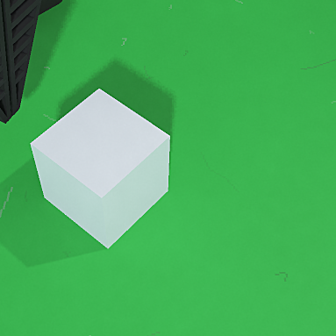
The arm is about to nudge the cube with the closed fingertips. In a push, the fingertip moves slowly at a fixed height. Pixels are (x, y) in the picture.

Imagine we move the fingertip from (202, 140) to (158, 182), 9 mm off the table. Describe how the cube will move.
It slides, and turns clockwise by about 30° (seen from above).
